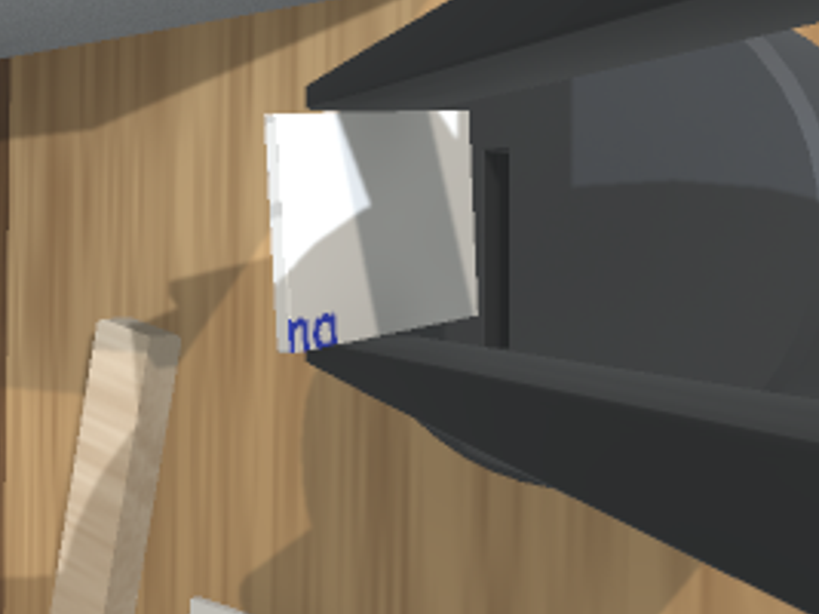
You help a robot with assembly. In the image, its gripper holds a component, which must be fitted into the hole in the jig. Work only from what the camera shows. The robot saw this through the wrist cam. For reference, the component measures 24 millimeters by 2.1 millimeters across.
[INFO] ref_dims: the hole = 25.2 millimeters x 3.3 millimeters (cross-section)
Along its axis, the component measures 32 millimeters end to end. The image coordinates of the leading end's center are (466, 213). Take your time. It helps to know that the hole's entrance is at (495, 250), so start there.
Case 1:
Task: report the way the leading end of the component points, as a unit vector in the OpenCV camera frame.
[0.74, -0.08, 0.67]
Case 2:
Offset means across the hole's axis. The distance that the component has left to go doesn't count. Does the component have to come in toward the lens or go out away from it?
out
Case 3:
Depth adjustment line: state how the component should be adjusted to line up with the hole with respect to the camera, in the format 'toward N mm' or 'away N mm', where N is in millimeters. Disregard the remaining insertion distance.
away 2.3 mm
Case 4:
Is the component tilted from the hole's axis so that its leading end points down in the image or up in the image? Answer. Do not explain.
Up
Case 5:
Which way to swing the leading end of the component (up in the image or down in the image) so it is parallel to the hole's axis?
Down
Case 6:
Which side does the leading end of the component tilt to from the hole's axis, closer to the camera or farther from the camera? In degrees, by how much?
Closer, 6 degrees
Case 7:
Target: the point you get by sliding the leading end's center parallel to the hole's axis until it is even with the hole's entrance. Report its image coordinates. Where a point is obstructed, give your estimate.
(513, 214)
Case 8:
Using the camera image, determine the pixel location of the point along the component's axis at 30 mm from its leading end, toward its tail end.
(290, 232)
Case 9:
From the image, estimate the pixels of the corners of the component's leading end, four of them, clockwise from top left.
(454, 111), (469, 109), (478, 315), (464, 314)
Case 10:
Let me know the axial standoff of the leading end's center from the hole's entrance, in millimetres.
11.5 mm
